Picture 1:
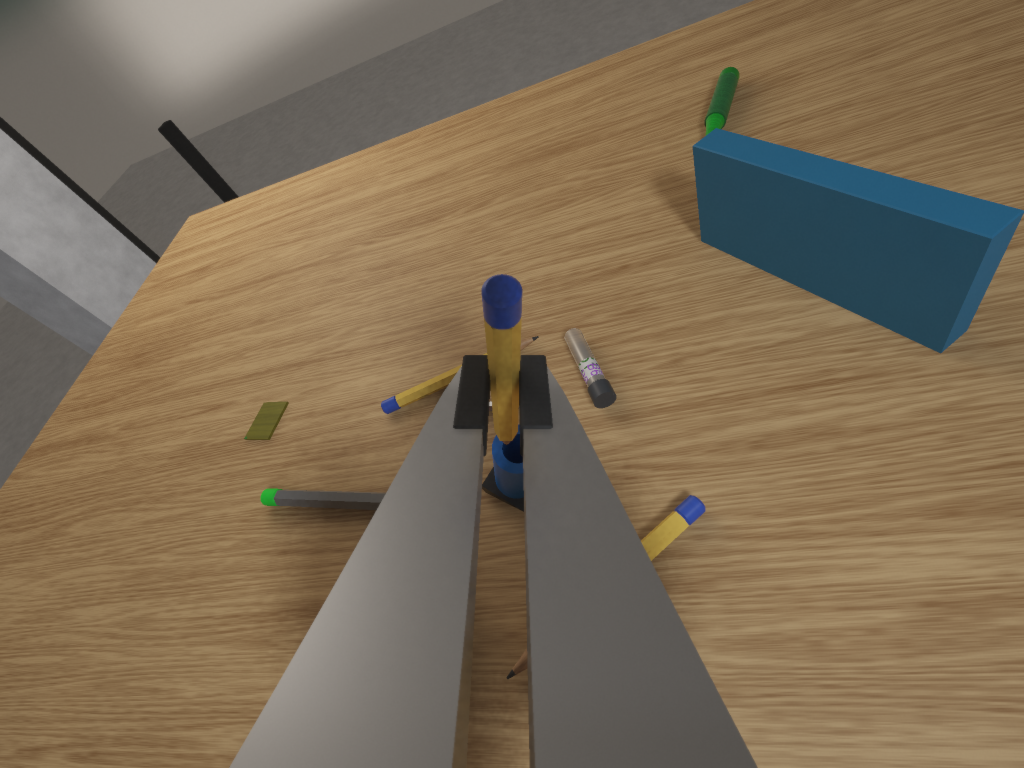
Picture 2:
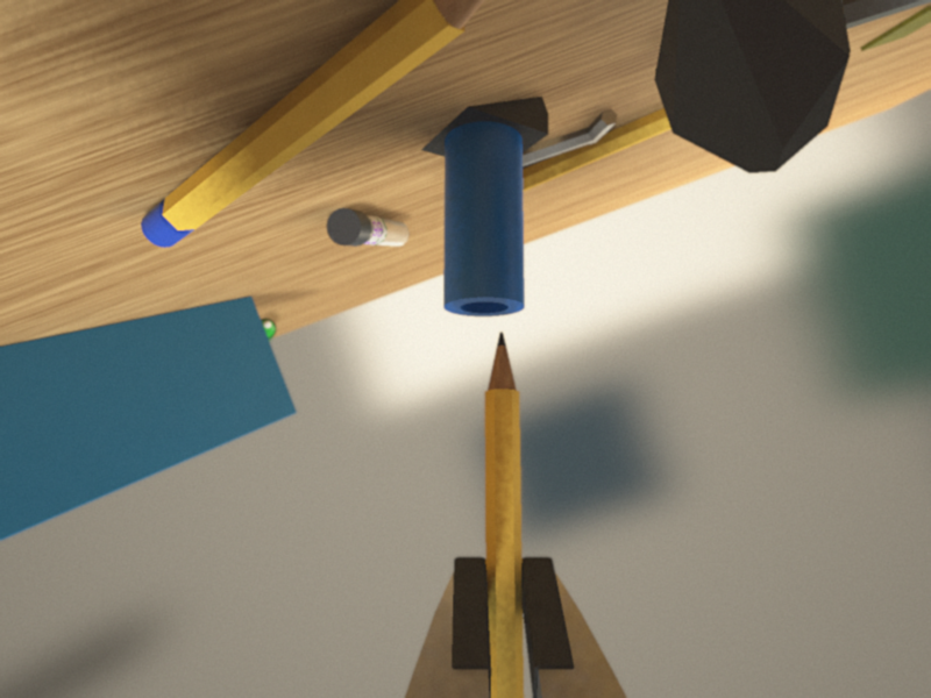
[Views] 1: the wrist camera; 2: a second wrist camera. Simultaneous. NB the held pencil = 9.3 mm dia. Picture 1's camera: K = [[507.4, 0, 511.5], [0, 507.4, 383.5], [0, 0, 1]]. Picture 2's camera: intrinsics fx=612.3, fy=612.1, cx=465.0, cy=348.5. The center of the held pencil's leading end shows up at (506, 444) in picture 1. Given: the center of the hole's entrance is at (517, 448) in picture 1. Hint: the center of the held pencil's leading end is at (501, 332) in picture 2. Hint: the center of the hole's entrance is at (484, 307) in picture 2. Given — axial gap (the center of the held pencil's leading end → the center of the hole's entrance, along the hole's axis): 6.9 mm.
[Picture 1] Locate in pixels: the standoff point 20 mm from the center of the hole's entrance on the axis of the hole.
(517, 433)
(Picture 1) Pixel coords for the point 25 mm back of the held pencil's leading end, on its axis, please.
(505, 423)
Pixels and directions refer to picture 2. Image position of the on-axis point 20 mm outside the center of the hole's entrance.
(484, 380)
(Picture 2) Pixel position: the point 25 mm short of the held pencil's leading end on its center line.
(502, 424)
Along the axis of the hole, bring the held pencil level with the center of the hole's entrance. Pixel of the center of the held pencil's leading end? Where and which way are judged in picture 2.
(501, 307)
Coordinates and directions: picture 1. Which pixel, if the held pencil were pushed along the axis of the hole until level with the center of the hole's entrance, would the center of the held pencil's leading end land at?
(506, 449)
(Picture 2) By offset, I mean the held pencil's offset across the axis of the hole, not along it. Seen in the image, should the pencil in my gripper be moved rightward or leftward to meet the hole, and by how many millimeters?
Leftward, 4.7 mm
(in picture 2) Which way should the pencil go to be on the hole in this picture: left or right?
left
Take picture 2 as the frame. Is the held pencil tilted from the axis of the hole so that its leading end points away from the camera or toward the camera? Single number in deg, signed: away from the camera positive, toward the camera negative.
0
